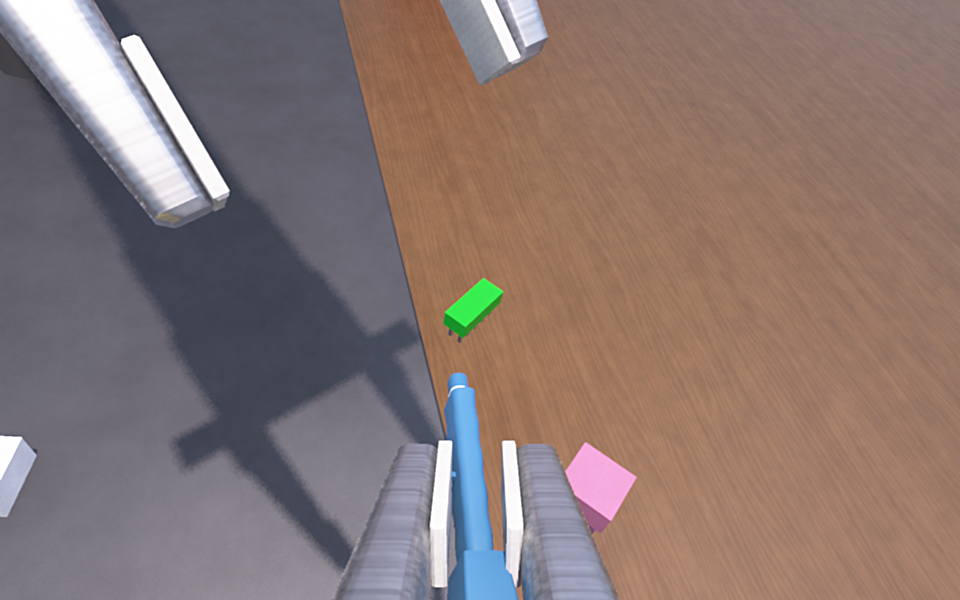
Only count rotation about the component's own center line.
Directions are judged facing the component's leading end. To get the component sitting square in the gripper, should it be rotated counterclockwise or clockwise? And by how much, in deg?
Clockwise, 15°
